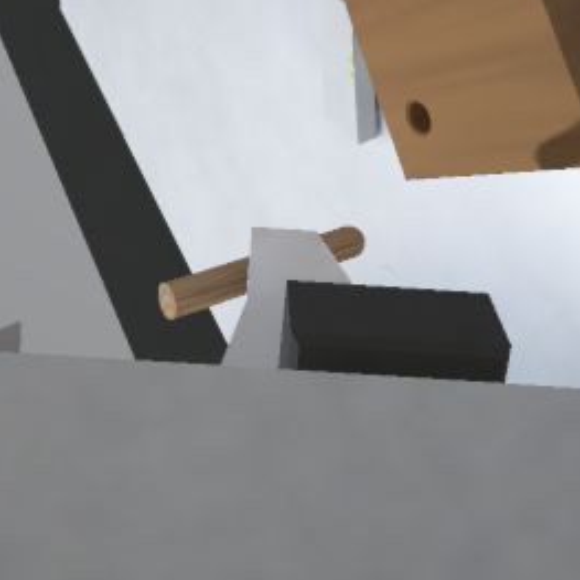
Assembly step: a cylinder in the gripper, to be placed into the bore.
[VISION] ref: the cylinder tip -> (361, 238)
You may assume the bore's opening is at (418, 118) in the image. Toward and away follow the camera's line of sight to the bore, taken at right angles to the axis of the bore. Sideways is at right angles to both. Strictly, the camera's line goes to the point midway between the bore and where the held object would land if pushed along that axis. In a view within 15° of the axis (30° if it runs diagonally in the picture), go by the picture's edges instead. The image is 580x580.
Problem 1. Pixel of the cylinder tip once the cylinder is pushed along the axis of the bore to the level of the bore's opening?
(468, 187)
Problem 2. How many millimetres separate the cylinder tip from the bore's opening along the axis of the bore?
24.0 mm
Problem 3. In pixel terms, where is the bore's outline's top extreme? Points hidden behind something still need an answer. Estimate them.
(411, 103)
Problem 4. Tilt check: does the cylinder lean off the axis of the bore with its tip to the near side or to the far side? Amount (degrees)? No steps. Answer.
Far side, 7°
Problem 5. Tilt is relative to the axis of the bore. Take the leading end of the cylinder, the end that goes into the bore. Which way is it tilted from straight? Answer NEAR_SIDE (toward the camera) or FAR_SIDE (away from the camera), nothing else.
FAR_SIDE
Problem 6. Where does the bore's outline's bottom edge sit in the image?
(425, 133)
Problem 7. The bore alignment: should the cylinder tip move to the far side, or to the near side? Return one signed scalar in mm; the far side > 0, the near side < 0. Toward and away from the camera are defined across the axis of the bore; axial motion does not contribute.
+4.7
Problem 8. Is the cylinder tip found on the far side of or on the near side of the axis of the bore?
Near side
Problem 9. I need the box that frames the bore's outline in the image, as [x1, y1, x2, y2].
[407, 102, 429, 133]
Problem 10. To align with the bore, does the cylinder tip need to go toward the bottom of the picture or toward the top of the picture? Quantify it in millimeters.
Up, 14.5 mm
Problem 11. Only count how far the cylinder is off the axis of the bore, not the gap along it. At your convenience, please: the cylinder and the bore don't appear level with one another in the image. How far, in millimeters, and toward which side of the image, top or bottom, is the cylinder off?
Toward the bottom, 14.5 mm
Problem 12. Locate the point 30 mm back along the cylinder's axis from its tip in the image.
(203, 289)
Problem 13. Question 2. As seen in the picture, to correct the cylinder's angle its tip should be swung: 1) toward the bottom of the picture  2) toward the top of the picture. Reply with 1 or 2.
2
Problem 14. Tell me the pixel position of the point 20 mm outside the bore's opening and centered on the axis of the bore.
(331, 153)
